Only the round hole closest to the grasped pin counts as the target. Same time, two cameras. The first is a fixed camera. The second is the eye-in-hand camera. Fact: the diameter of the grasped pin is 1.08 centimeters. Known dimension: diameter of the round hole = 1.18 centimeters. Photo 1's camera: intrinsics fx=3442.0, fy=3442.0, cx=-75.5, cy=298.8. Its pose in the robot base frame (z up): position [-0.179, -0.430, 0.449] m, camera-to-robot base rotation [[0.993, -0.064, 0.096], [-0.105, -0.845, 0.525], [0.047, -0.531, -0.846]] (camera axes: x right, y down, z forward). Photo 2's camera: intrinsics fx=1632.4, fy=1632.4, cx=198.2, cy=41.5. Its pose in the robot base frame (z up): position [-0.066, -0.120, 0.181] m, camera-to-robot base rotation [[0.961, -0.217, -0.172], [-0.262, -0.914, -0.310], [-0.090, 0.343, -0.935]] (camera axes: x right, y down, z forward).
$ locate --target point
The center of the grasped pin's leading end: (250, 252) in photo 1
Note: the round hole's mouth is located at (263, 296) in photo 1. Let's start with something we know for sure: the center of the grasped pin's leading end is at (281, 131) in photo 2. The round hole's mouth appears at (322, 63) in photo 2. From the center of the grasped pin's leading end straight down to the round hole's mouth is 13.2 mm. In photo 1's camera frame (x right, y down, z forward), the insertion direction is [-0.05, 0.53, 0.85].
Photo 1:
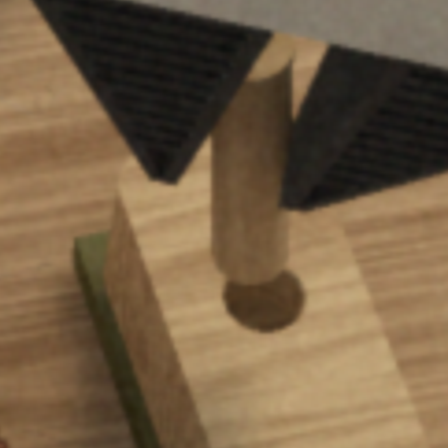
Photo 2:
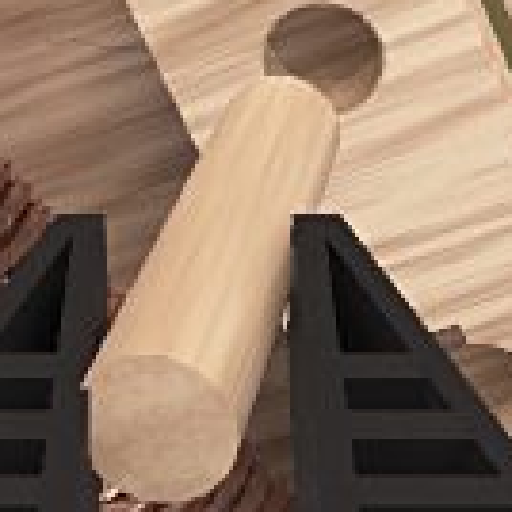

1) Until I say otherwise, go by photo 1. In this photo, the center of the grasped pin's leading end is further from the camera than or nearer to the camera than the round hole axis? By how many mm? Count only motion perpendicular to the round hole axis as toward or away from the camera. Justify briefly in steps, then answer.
Photo 1: tip at (250, 252), round hole at (263, 296)
Photo 2: tip at (281, 131), round hole at (322, 63)
Let g be the gap along the axis, d the offset away from photo 1's camera, and s the offset to the right in photo 1
s ≈ -3.3 mm
In photo 1 it looks 5.6 mm out along the axis: 0.55 g + 0.84 d + 0.01 s = 5.6
In photo 2 it looks 6.3 mm out along the axis: 0.36 g - 0.93 d + 0.06 s = 6.3
Solving: g = 13.1 mm, d = -1.9 mm
=> nearer, 1.9 mm
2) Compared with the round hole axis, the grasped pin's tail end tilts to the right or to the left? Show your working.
Tip at (250, 252)
30 mm back along its center line: (251, 128)
If it were straight, that would be at (278, 130)
The difference has a component of 27.6 px to the left
At about 7.52 px/mm, that's 27.6 / 7.52 = 3.7 mm
Its tail end leans asin(3.7 / 30) = 7° that way, so its tip points to the right
=> left
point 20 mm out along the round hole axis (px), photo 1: (282, 220)
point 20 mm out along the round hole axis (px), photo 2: (317, 146)
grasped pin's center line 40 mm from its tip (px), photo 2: (183, 362)
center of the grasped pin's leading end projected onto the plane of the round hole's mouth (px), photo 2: (286, 78)
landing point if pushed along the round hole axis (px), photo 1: (238, 302)
